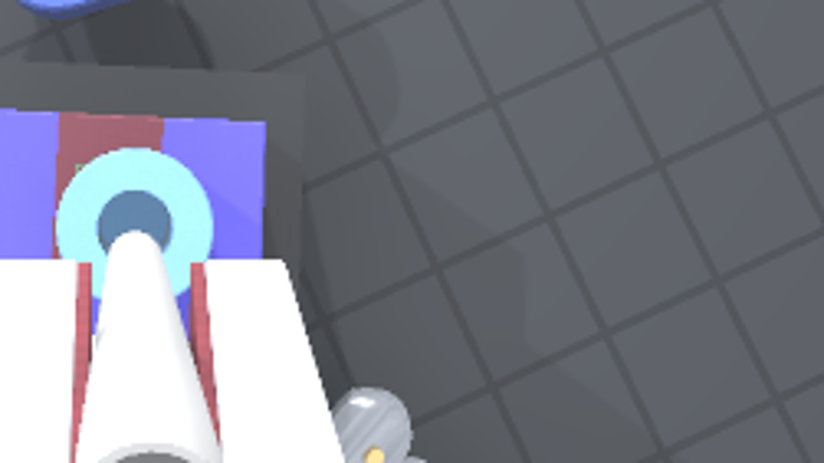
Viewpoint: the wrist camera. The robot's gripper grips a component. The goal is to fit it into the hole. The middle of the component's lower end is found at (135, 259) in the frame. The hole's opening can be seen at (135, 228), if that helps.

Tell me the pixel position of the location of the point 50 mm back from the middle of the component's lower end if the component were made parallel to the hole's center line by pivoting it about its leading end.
(139, 288)
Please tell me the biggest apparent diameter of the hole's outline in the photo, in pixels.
78 px
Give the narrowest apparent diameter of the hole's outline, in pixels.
76 px
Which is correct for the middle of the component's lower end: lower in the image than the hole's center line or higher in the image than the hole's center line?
lower
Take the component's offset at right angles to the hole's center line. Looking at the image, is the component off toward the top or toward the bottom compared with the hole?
It's off toward the bottom of the image.
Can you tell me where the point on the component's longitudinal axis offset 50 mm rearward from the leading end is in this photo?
(137, 291)
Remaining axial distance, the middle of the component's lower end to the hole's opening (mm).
Unclear from nearly end-on: about 11 to 39 mm. A look from the side would help.
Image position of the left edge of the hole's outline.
(96, 228)
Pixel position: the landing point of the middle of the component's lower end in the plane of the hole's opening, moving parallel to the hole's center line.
(134, 248)
